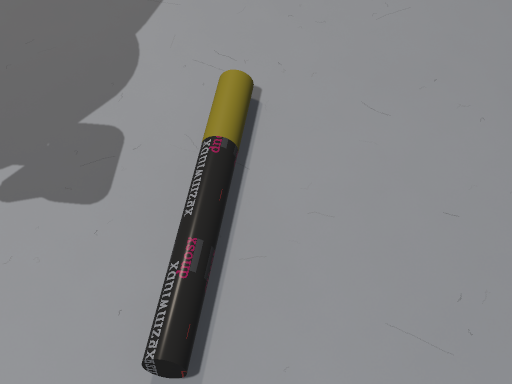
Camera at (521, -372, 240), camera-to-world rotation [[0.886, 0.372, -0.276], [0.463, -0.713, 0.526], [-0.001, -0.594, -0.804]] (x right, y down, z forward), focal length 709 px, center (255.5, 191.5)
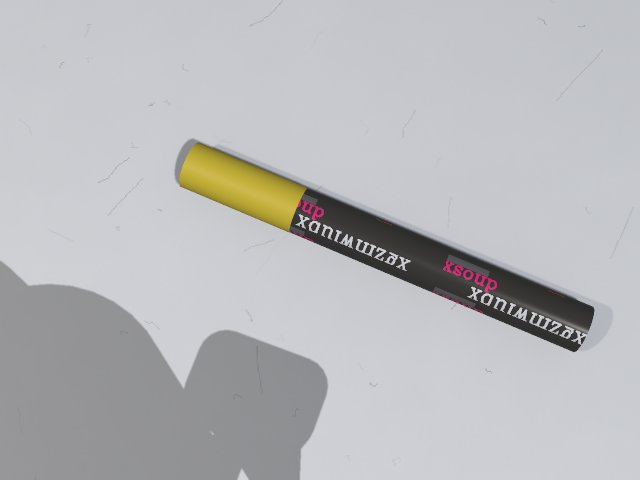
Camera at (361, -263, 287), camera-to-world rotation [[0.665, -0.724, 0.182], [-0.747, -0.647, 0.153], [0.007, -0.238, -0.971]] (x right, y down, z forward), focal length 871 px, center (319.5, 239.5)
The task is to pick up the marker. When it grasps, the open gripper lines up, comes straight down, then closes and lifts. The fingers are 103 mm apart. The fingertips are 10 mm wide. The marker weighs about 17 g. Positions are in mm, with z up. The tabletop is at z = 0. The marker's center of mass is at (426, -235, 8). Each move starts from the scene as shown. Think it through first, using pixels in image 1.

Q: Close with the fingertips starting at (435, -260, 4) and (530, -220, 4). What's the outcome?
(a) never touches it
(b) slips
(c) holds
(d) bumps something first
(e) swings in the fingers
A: Open fingertips: (194, 266) and (465, 285)
Their height above the table: 4 mm
Way in: a finger hits the marker at (186, 261).
Answer: d

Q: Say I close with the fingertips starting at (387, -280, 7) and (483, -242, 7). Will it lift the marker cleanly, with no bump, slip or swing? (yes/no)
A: Open fingertips: (60, 252) and (328, 277)
Their height above the table: 7 mm
Way in: clear.
The fingers overlap it by 9 mm from their tips.
Width at the pads: 15 mm
Once gripped, the pads press on it head-on.
Weight: about 17 g
Center of mass: (205, 204), 28 mm horizontally from the middle of where it's gripped
The pads can hold that.
Answer: yes
